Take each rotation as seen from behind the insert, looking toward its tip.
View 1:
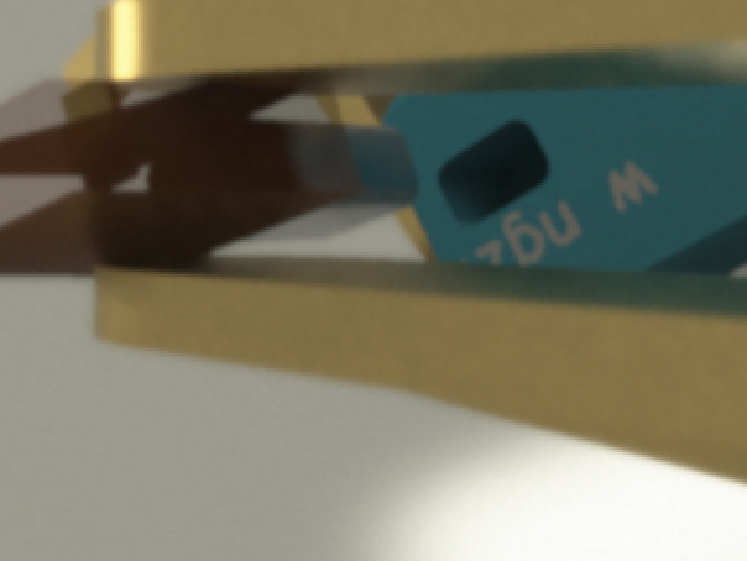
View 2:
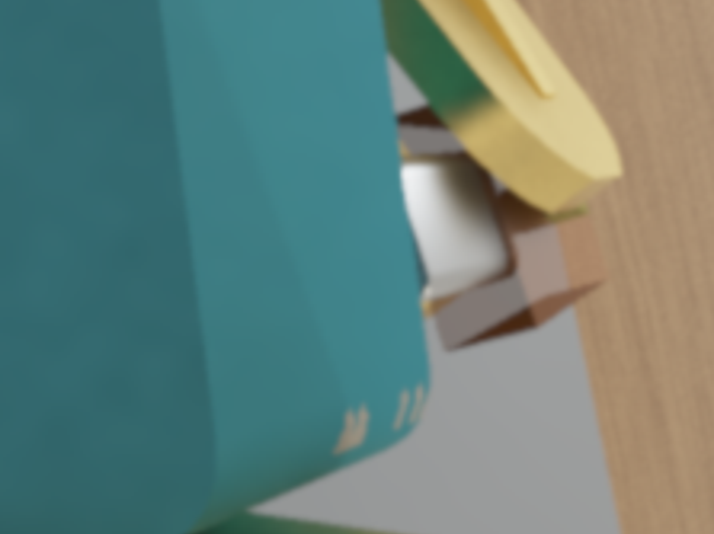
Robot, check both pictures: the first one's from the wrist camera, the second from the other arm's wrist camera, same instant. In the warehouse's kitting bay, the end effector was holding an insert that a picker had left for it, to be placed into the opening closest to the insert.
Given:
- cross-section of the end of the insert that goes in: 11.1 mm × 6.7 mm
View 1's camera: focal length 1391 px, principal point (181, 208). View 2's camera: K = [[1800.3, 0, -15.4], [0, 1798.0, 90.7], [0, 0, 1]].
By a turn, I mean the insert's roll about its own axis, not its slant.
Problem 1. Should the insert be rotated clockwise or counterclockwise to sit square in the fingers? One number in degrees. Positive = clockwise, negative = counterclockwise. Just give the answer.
20
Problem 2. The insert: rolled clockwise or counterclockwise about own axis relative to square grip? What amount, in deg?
20° counterclockwise
